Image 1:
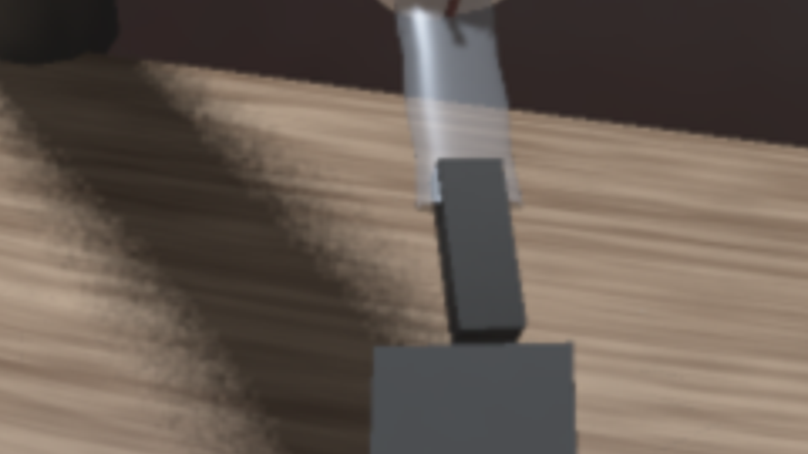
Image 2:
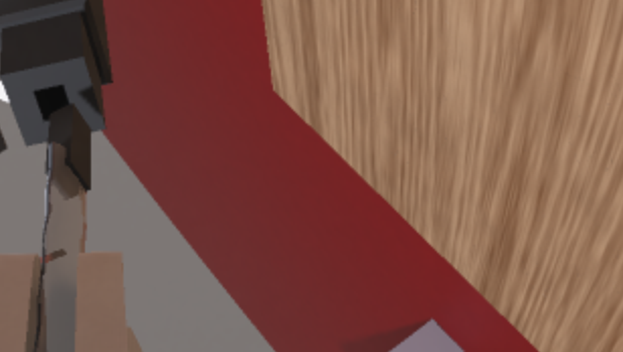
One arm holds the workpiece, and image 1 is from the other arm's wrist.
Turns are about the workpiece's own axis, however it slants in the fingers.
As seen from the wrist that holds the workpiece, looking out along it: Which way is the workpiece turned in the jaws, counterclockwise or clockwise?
counterclockwise
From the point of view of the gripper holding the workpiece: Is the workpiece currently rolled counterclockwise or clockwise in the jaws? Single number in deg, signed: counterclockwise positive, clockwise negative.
27
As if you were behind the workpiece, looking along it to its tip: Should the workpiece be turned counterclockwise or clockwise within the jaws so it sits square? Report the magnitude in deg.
clockwise, 27°
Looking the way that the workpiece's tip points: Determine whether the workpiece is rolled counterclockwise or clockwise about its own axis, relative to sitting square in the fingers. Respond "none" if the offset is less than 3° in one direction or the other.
counterclockwise
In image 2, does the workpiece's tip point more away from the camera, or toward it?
away
